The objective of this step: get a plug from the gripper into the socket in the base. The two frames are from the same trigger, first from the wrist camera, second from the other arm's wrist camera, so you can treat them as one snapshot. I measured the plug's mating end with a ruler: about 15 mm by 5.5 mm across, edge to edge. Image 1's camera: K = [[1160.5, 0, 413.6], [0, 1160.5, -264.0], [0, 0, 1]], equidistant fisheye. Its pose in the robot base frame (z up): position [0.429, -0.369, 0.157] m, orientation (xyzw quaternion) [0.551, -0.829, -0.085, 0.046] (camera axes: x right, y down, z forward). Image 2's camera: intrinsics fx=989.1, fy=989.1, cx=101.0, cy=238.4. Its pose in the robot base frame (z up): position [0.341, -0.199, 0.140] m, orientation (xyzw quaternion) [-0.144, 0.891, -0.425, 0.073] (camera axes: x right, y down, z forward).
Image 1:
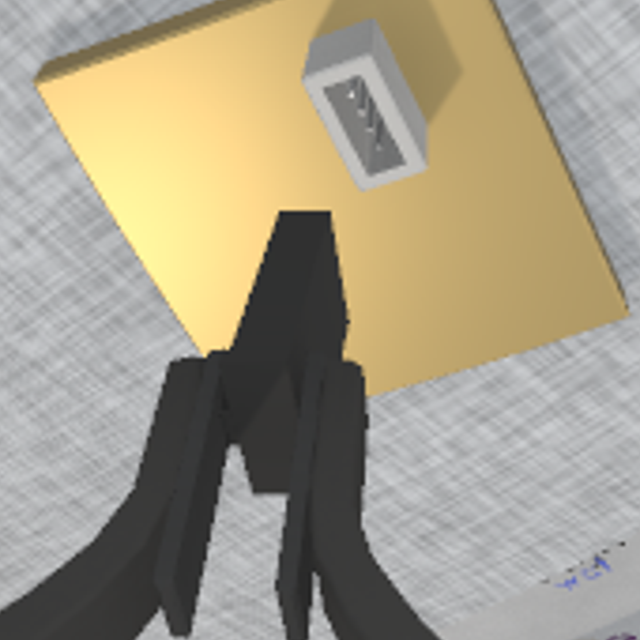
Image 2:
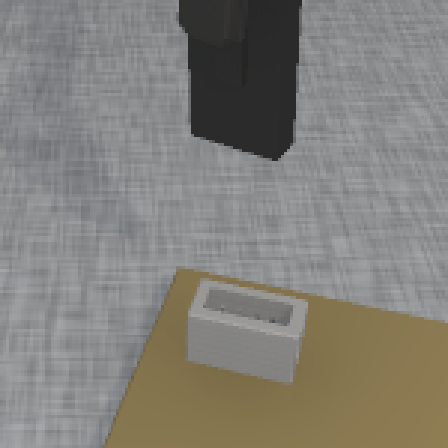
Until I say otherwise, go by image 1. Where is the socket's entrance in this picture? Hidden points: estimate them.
(364, 126)
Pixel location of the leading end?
(315, 267)
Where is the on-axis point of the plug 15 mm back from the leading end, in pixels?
(291, 351)
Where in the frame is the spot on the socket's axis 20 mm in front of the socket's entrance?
(355, 209)
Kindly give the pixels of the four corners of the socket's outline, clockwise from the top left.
(322, 88), (361, 74), (406, 163), (368, 176)
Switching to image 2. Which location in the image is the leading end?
(241, 140)
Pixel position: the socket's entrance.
(248, 306)
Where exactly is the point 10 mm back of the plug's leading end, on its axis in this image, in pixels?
(242, 85)
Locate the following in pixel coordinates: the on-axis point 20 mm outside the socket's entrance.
(258, 217)
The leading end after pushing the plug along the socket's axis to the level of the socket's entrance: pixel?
(225, 308)
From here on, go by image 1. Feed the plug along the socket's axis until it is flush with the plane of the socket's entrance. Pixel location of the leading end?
(339, 109)
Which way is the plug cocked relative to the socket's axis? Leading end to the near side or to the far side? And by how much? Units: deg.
2 deg to the far side
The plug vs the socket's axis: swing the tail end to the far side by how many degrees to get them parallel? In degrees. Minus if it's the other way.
2
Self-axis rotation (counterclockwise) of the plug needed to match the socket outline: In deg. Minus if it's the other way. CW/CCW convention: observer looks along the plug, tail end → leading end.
16
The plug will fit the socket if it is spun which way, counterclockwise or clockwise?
counterclockwise
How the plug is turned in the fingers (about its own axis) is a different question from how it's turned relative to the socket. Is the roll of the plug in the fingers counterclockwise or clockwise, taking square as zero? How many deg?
4 deg counterclockwise
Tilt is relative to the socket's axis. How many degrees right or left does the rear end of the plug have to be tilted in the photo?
4° right.
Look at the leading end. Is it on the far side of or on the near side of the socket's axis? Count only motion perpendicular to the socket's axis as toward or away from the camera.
Near side
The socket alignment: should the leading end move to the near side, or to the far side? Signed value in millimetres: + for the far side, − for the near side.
2.2
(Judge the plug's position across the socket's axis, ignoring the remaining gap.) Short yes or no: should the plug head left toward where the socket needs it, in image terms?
No
